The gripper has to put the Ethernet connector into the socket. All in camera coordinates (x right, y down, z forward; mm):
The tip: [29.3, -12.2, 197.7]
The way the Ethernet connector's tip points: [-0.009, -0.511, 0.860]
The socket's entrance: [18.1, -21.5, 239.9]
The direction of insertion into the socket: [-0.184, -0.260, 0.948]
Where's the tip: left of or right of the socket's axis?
Right
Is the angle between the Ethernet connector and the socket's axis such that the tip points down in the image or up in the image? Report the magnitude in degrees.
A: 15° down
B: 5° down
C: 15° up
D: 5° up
C
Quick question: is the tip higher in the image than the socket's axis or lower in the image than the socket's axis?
Higher
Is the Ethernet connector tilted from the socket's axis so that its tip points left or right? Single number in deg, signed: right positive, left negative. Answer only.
10
